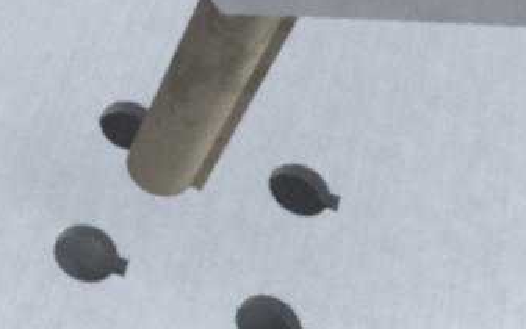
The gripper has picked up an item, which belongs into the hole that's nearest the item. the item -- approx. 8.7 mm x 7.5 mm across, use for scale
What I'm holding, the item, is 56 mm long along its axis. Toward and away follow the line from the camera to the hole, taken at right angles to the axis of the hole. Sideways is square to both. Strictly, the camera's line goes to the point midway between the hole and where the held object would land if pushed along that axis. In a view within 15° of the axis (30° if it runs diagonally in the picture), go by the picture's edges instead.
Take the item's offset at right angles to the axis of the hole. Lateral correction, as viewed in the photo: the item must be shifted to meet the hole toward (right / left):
Left
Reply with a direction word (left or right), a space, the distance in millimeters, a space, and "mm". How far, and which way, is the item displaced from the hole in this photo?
right 3 mm
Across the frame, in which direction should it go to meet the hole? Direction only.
left
